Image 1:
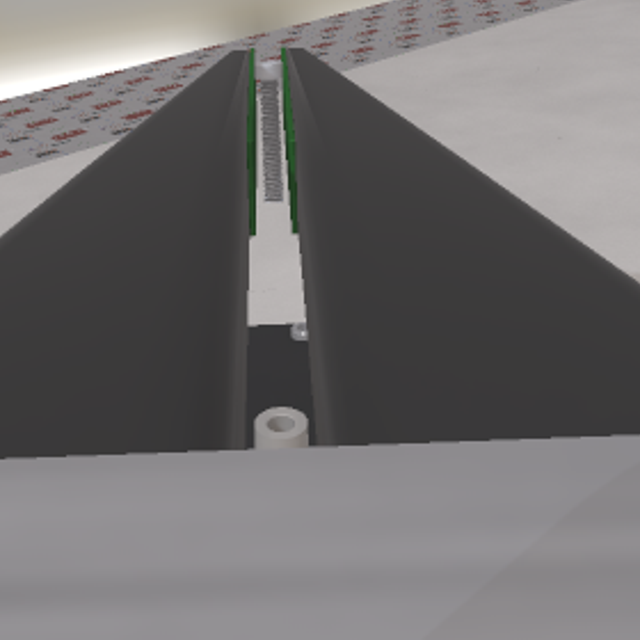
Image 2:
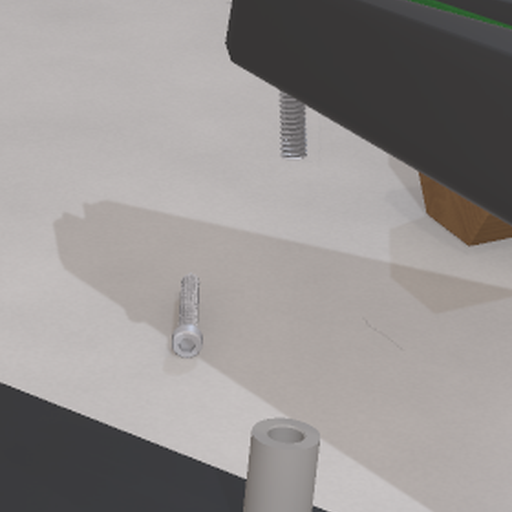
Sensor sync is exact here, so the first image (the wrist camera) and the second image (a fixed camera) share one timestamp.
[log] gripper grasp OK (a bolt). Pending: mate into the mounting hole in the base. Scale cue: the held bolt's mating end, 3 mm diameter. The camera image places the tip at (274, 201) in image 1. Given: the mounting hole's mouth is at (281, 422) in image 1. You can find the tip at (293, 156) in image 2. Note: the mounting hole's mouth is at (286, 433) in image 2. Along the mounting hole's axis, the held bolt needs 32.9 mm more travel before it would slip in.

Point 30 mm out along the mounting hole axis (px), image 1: (273, 228)

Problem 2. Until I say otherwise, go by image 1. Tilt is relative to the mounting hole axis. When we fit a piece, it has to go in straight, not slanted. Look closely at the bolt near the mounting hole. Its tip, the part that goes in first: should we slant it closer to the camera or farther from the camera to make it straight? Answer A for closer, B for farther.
B

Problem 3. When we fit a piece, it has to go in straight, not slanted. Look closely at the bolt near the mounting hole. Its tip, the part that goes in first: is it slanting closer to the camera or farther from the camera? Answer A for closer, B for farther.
A
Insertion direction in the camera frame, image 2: [-0.09, 0.94, 0.34]
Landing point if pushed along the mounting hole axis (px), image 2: (265, 425)
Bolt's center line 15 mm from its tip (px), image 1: (269, 99)
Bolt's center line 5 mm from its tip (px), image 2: (292, 112)
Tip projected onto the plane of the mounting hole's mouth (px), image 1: (281, 410)

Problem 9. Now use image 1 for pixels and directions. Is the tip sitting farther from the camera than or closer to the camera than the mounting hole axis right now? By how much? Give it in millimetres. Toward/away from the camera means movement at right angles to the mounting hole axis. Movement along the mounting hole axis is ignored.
3.0 mm farther

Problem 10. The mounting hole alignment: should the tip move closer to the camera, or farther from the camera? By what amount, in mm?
3.0 mm closer

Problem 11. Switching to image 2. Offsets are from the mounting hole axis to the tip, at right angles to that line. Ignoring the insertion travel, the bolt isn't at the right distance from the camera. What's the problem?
It's too far from the camera.
